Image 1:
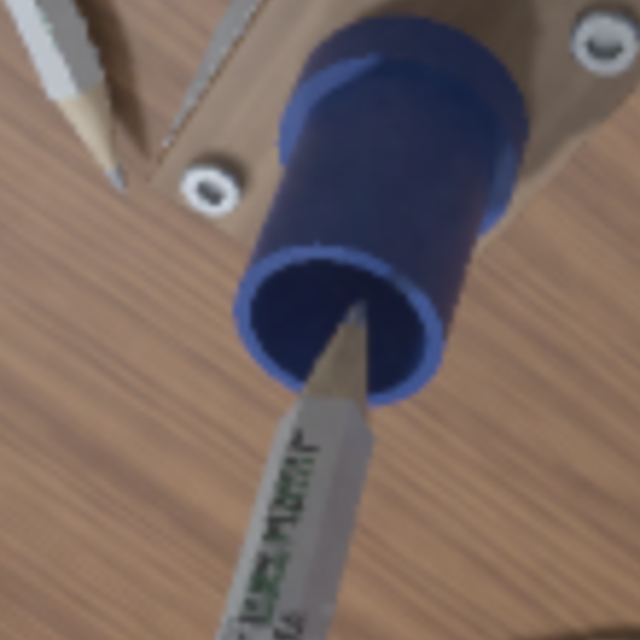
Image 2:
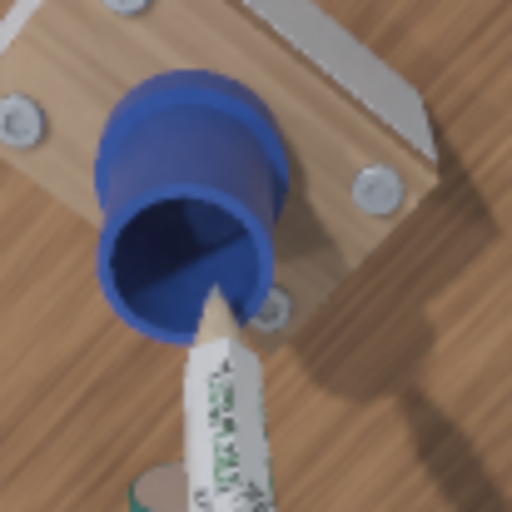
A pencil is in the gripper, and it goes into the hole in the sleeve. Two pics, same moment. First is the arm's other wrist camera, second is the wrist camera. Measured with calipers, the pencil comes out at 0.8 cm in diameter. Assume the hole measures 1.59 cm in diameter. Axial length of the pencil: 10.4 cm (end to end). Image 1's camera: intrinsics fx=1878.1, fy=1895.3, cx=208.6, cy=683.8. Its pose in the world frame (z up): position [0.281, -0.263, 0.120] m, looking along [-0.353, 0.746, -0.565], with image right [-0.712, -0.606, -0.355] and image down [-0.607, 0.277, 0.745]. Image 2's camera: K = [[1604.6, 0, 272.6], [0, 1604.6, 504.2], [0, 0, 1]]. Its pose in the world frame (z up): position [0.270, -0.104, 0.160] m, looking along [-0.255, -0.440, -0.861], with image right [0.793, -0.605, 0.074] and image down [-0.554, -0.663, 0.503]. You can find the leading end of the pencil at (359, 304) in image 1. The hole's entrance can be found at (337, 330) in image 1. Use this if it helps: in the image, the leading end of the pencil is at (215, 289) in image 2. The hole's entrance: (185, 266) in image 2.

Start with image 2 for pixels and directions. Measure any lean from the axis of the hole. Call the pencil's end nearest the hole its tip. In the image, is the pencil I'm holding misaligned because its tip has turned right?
No

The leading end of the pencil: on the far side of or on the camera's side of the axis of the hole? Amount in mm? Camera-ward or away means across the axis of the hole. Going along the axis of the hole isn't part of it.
Far side, 2.3 mm

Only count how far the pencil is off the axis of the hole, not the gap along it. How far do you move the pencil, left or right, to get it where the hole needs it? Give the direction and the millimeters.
3.3 mm left

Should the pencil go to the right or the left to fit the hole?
It should go to the left.

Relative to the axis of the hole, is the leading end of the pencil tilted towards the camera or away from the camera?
Towards

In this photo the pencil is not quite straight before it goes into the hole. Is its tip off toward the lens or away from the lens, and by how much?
Toward the lens, 4°
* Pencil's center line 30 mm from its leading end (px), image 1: (292, 560)
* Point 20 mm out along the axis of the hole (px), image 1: (278, 500)
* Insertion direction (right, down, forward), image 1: [0.28, -0.79, 0.55]
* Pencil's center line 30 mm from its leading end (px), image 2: (227, 457)
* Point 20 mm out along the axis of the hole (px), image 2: (178, 359)
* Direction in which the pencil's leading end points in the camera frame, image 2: [-0.07, -0.62, 0.78]
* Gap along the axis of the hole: 0.2 mm
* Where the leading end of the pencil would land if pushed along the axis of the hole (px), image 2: (215, 288)
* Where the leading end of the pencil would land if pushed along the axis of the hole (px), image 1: (360, 303)

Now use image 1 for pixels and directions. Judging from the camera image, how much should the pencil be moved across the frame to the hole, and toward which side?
1.1 mm toward the left

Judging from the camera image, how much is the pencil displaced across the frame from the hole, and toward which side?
1.1 mm toward the right

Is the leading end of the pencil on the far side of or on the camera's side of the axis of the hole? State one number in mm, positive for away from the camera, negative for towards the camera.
-3.9

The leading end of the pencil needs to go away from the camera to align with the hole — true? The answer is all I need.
Yes

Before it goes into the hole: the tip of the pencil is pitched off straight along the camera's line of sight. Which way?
Away from the lens
